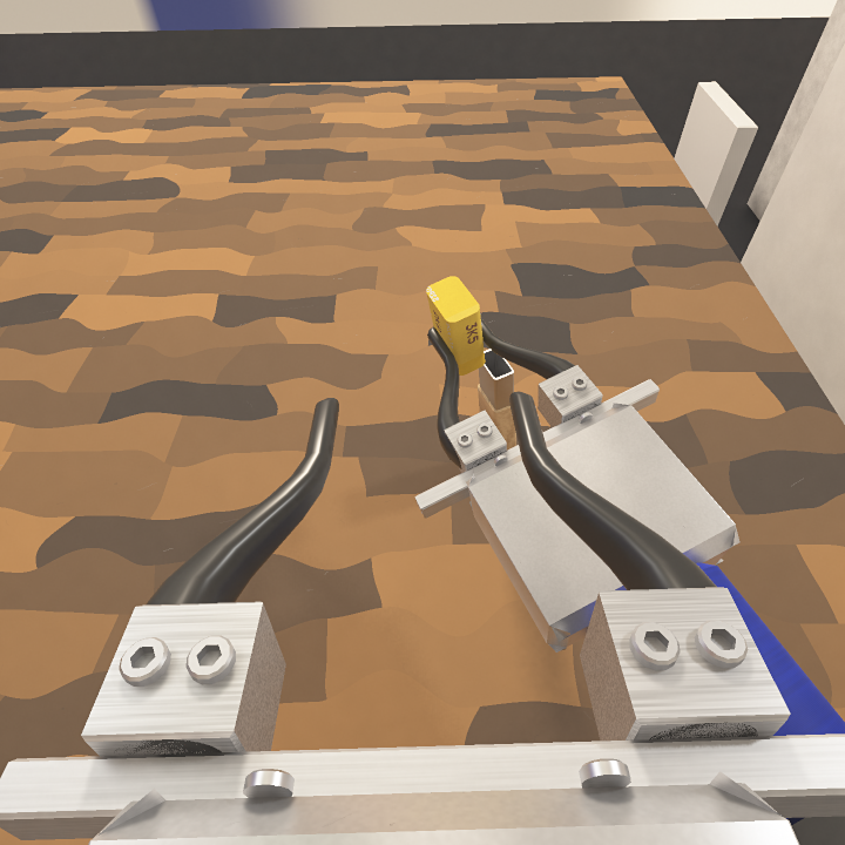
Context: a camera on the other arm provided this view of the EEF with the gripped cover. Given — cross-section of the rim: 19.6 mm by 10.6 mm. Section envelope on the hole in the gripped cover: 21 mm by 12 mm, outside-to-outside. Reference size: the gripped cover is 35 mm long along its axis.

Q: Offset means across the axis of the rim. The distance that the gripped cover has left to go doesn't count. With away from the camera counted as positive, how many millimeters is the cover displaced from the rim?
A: -6.4 mm
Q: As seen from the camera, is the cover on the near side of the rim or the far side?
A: near
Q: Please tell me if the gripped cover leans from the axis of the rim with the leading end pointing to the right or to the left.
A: right
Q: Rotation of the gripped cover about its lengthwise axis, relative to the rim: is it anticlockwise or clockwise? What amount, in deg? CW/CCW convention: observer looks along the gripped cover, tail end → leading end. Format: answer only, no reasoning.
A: anticlockwise, 2°
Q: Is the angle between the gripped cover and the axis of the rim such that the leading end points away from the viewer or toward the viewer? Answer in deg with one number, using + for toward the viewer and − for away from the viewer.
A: -5
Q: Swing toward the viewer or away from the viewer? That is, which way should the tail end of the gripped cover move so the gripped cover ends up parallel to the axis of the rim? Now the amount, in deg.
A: away, 5°
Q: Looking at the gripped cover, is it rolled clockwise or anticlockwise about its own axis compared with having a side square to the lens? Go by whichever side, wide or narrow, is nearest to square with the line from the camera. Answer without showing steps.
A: anticlockwise
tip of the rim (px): (495, 363)
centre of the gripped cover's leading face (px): (460, 353)
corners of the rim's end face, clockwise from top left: (476, 354), (495, 346), (515, 372), (494, 380)
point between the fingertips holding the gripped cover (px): (450, 322)
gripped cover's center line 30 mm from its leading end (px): (453, 306)
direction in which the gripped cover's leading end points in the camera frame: [0.16, 0.53, 0.83]
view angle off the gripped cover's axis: 40°
